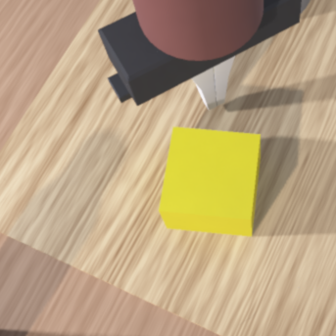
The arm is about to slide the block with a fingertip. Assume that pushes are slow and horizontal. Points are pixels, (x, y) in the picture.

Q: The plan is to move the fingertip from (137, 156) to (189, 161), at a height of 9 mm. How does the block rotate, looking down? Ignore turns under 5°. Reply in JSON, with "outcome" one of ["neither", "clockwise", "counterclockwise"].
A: {"outcome": "clockwise"}
